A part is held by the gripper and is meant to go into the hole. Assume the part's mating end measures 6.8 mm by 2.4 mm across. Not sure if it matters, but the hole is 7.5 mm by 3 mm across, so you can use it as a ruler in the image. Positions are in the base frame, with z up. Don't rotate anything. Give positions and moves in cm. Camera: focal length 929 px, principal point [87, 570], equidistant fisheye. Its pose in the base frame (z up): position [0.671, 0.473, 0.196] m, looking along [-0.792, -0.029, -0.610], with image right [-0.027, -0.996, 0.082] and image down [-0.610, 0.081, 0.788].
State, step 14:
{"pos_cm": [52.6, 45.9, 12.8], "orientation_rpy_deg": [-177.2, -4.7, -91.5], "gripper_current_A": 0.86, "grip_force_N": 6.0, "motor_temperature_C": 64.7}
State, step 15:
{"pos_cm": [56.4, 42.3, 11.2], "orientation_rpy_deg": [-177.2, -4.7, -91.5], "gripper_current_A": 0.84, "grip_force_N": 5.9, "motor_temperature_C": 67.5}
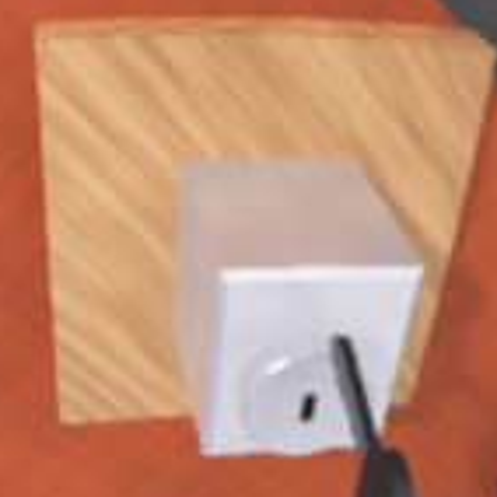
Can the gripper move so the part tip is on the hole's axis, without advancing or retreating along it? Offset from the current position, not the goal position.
[-1.9, 0.2, 0.0]

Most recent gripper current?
0.84 A

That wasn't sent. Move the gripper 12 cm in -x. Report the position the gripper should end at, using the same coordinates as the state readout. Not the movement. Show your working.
Now at [56.4, 42.3, 11.2]
Move by [-12.0, 0.0, 0.0]
x: 56.4 - 12.0 = 44.4
y: 42.3 + 0.0 = 42.3
z: 11.2 + 0.0 = 11.2
=> [44.4, 42.3, 11.2]
